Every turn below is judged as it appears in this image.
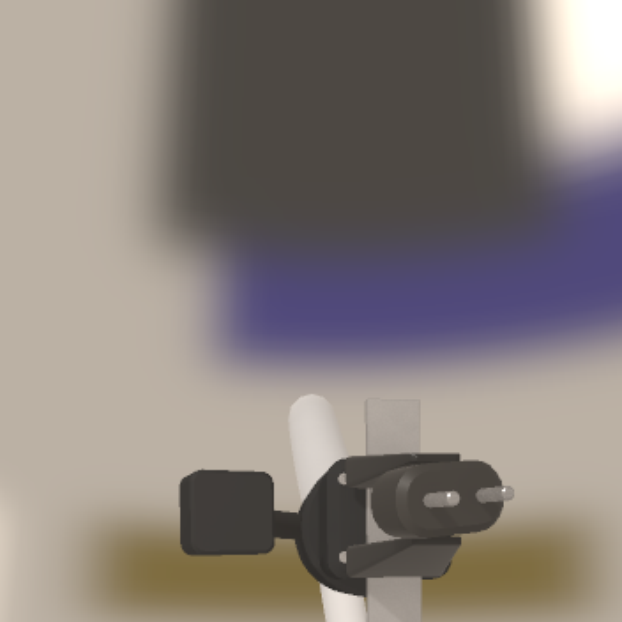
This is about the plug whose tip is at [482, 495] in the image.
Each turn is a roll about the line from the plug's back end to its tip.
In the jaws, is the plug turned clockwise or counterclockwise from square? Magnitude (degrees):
6° counterclockwise
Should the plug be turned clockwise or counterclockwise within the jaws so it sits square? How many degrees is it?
6° clockwise
